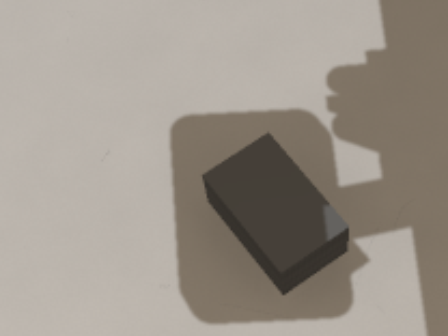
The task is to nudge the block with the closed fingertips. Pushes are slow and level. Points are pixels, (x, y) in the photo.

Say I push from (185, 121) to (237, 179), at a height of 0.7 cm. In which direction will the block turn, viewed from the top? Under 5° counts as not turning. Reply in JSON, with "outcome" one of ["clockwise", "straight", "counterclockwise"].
{"outcome": "straight"}
